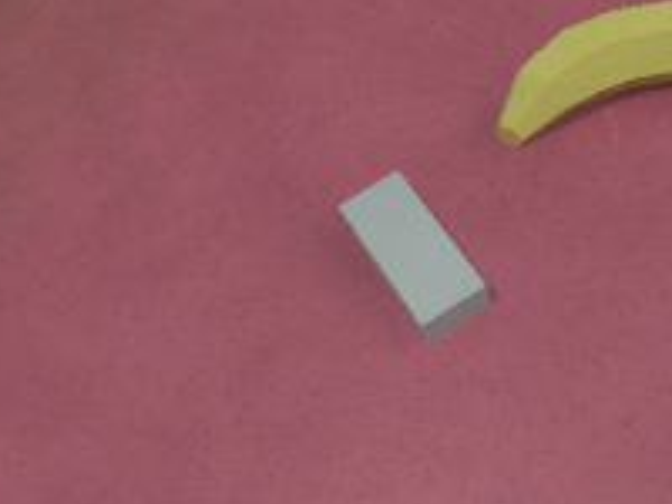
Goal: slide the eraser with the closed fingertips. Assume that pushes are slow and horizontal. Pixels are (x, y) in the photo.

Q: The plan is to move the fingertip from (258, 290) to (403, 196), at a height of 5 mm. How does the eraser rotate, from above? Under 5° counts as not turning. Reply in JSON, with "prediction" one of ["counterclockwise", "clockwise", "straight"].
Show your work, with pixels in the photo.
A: In the photo, it goes mostly right.
The center of mass is at (412, 254).
The push's line passes above the center of mass.
Pushing right, above the center of mass, turns it clockwise.
Answer: {"prediction": "clockwise"}
